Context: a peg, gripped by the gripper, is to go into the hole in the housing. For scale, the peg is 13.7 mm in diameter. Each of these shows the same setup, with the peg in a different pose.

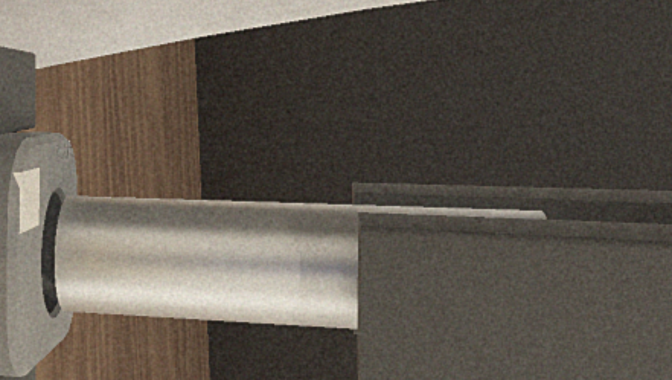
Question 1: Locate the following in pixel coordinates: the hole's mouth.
(56, 252)

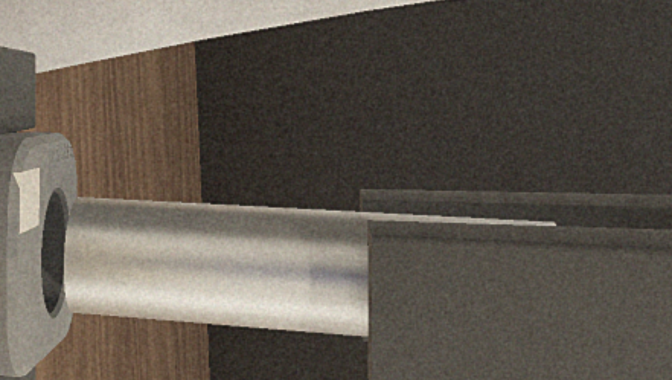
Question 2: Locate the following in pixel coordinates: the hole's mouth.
(56, 252)

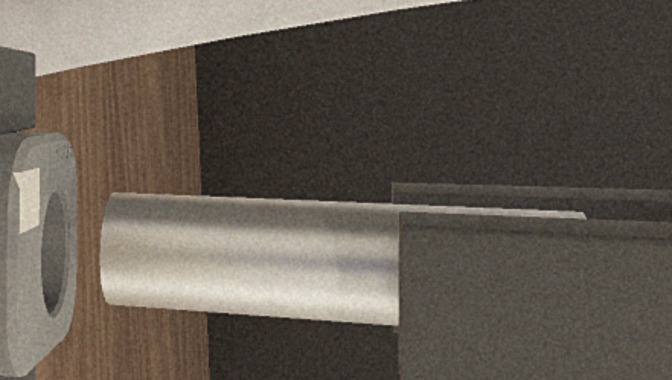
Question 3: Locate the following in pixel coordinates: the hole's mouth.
(56, 252)

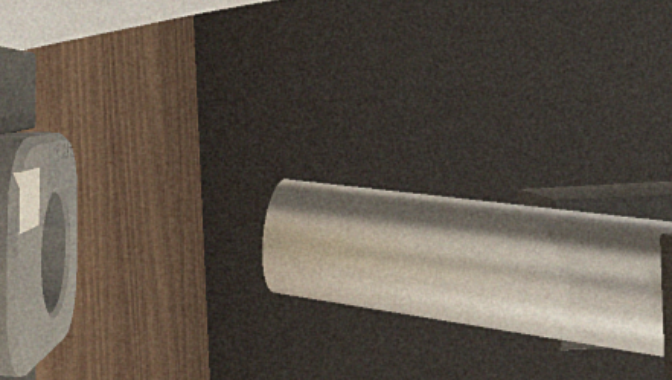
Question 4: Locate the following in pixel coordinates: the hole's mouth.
(56, 252)

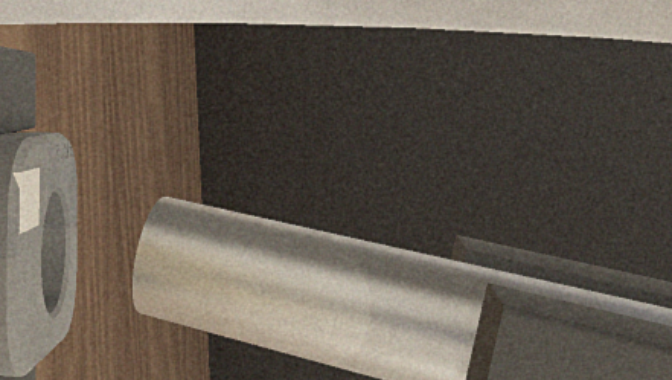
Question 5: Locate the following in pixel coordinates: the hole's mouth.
(56, 252)

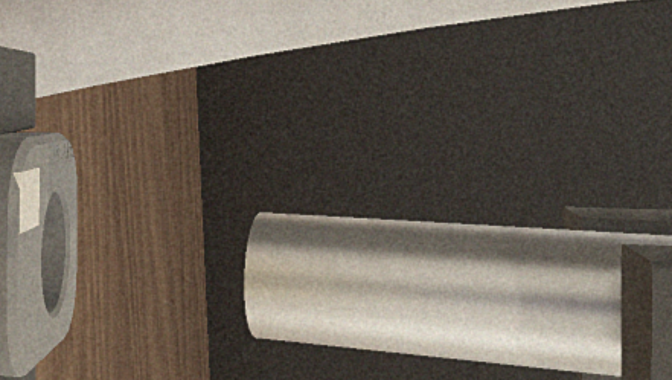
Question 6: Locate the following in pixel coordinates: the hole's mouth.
(56, 252)
